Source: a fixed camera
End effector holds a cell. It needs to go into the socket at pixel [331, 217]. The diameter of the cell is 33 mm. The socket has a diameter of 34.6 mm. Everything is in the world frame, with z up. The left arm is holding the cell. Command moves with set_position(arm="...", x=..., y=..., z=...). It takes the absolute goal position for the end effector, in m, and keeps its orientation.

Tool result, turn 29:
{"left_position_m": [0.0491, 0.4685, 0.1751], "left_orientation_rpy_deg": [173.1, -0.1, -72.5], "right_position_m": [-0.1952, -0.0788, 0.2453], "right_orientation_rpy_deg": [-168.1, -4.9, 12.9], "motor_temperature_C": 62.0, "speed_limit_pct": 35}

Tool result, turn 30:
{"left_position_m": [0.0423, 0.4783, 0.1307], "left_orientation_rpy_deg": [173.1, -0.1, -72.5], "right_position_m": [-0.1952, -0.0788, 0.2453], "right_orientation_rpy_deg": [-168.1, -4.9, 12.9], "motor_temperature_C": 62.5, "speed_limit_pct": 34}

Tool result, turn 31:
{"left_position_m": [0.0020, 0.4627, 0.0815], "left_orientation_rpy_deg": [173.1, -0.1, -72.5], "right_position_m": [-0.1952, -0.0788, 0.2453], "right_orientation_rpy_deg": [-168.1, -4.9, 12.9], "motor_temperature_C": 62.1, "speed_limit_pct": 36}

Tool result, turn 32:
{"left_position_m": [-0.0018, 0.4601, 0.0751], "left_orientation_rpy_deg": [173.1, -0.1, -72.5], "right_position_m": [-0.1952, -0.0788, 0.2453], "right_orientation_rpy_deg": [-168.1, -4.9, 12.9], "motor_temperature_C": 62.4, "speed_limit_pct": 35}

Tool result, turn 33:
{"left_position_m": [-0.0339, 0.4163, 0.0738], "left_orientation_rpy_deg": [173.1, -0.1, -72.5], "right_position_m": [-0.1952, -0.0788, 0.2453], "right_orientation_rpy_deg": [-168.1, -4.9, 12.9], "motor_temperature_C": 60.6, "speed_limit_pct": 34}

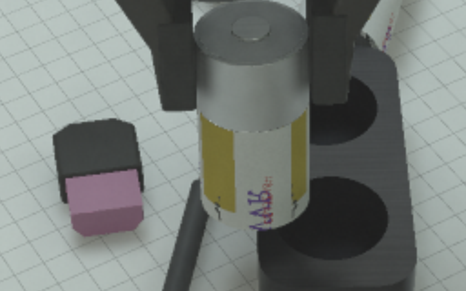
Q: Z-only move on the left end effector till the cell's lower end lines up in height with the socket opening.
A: set_position(arm="left", x=-0.0339, y=0.4163, z=0.0678)
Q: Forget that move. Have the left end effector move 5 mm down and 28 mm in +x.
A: set_position(arm="left", x=-0.0059, y=0.4163, z=0.0688)
